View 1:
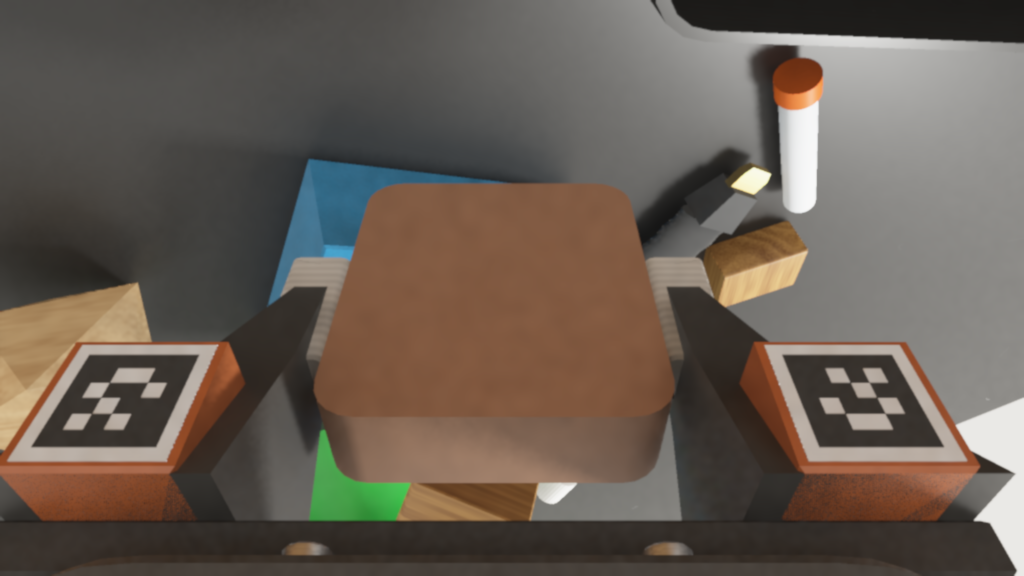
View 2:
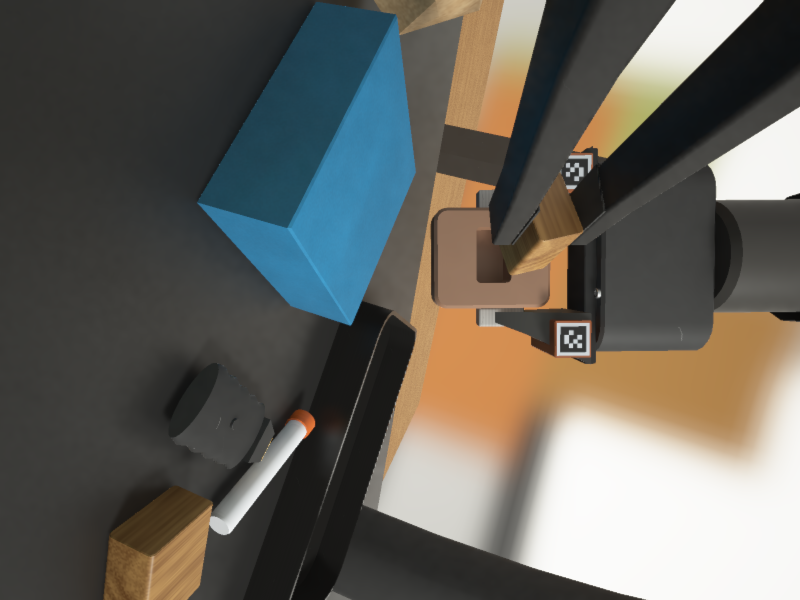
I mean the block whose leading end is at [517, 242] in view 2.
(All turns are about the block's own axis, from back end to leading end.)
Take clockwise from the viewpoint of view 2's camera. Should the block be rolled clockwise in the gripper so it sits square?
yes

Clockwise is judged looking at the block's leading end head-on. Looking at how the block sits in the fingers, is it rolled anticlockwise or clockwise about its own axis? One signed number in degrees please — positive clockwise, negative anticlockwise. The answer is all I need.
13
